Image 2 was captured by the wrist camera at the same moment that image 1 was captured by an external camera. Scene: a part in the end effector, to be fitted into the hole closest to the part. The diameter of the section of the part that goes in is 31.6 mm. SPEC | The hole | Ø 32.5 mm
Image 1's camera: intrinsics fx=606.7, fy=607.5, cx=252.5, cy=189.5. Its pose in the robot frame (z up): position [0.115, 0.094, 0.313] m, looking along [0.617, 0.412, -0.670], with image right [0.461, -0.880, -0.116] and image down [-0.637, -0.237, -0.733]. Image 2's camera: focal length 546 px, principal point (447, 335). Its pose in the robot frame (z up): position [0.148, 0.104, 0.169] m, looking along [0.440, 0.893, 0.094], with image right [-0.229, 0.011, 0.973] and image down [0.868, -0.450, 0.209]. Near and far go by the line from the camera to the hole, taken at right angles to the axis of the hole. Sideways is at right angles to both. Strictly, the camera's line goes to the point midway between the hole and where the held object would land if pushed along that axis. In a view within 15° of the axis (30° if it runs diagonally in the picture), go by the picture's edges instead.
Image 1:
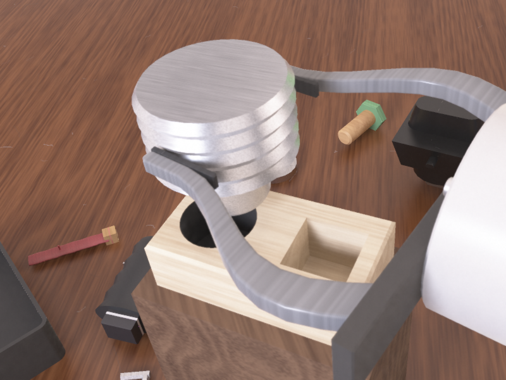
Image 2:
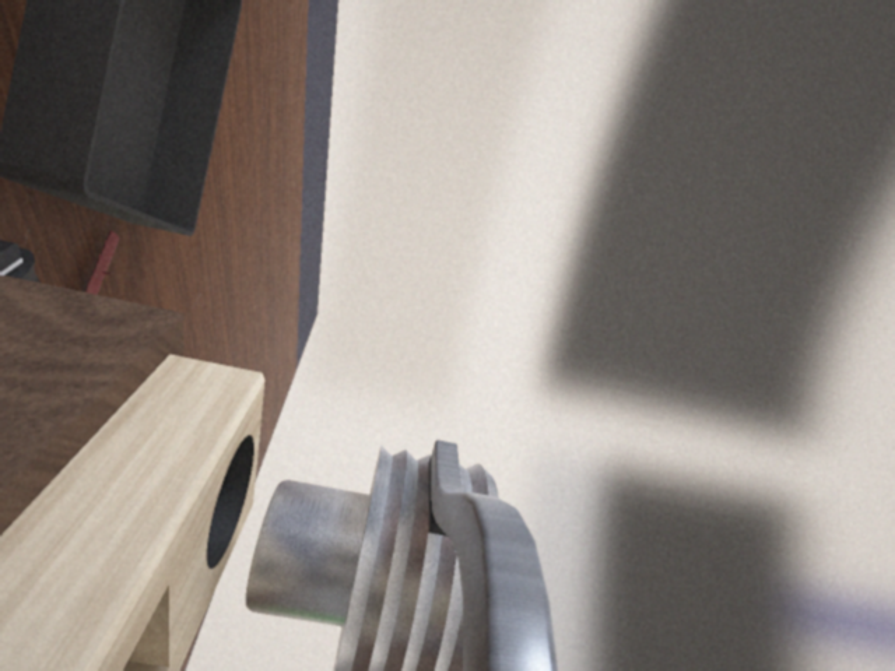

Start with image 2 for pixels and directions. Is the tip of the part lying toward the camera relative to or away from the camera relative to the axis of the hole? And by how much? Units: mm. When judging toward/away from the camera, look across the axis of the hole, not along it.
3.6 mm away
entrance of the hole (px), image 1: (218, 218)
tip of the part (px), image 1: (232, 190)
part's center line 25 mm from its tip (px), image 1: (223, 141)
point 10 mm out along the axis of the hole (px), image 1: (214, 201)
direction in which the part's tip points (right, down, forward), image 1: [0.12, 0.73, 0.67]
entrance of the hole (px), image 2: (232, 499)
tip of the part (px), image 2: (265, 541)
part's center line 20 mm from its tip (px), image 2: (344, 555)
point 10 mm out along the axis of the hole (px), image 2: (272, 506)
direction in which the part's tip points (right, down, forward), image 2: [-0.97, -0.21, -0.09]
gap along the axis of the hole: 10.1 mm
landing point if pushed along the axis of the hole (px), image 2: (225, 534)
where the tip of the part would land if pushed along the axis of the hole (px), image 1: (235, 207)
